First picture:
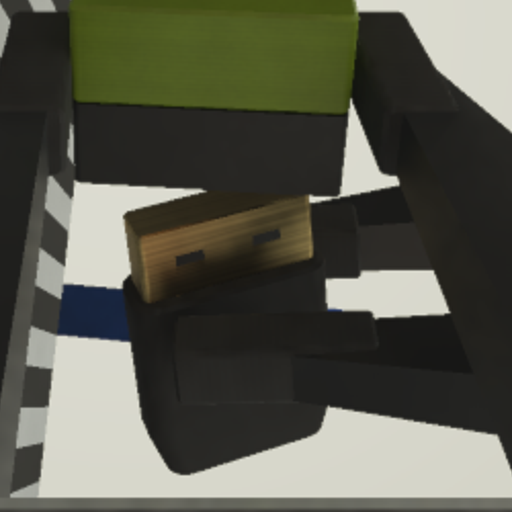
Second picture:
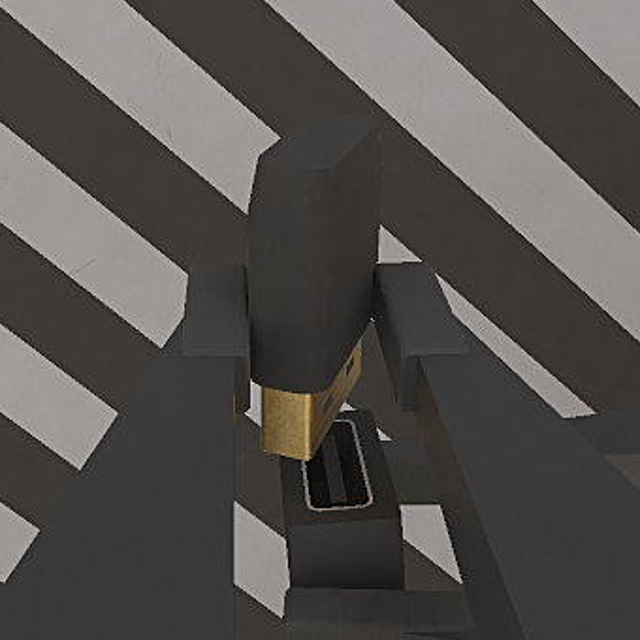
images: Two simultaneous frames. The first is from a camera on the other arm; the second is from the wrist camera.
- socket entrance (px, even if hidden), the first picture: [208, 154]
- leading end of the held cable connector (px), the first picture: [215, 202]
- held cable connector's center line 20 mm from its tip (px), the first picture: [228, 326]
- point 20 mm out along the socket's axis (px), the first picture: [203, 277]
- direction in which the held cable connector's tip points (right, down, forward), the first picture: [-0.12, -0.93, -0.36]
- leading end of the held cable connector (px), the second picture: [313, 409]
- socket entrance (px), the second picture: [332, 461]
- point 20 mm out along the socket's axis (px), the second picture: [322, 331]
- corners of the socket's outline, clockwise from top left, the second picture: [300, 424], [350, 420], [370, 505], [311, 509]
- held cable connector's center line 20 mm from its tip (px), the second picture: [317, 279]
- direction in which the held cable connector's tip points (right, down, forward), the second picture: [0.01, 0.91, 0.42]
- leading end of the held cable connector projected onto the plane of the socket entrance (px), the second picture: [317, 466]
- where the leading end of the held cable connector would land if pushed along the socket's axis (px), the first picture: [218, 145]
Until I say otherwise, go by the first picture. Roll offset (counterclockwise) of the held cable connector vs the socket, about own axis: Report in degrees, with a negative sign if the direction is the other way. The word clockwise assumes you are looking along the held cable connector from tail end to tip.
-22.1
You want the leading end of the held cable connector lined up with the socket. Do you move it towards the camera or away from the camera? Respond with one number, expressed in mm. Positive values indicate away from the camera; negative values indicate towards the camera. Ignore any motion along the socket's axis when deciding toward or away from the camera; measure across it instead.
-2.1
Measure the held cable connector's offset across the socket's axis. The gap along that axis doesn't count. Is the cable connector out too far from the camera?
Yes
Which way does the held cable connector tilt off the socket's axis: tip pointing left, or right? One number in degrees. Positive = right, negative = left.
-7.1
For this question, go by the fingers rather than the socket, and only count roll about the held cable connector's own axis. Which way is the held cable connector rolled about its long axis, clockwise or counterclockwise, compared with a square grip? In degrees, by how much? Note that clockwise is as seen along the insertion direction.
22.1 degrees clockwise
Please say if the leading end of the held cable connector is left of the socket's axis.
no
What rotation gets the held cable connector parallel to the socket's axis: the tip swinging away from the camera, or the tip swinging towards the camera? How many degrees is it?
5.1 degrees towards
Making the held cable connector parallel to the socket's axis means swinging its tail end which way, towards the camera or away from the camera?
away
